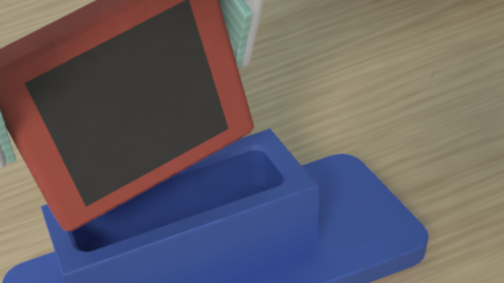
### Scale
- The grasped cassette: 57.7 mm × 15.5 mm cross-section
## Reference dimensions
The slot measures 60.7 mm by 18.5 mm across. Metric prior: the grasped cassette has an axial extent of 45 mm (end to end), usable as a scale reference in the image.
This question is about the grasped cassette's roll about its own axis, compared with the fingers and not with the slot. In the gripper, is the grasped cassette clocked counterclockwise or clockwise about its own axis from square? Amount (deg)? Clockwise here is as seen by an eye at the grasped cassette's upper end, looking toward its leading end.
1 degree clockwise
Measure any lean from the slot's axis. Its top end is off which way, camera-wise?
Away from the camera.
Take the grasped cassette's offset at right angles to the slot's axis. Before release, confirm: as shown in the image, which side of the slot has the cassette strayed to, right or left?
Left
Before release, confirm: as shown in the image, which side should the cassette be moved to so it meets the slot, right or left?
Right
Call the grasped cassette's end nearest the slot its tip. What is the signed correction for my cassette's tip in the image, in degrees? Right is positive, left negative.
-9°
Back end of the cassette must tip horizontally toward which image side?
Right
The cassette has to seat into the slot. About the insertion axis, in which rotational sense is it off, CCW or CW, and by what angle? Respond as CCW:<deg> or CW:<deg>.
CCW:7
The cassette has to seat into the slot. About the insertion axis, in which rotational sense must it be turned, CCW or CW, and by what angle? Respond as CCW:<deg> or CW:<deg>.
CW:7
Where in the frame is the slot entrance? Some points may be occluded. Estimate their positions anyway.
(174, 195)
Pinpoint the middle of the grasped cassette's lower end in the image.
(153, 172)
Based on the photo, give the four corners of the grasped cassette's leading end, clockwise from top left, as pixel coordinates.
(56, 211), (229, 117), (252, 132), (70, 232)
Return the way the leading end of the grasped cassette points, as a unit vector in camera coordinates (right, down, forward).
[0.34, 0.73, 0.59]
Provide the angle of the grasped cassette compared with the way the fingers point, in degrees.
34
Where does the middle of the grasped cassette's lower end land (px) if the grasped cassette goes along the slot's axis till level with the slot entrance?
(159, 200)
